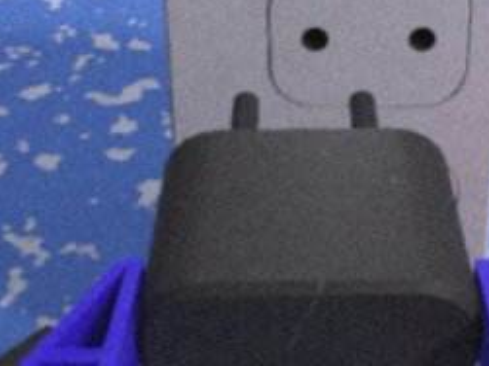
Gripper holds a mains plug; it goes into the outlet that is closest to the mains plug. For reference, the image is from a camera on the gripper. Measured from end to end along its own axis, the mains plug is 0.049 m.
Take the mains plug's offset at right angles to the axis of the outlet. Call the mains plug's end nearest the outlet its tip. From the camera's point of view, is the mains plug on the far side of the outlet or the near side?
The far side
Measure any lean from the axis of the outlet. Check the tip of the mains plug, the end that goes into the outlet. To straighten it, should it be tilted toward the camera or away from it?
Away from it
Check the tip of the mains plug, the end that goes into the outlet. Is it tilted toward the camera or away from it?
Toward the camera
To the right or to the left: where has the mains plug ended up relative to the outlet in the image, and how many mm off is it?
To the left, 12 mm
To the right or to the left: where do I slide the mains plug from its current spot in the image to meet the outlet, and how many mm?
To the right, 12 mm
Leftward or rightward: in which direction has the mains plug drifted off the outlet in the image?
Leftward
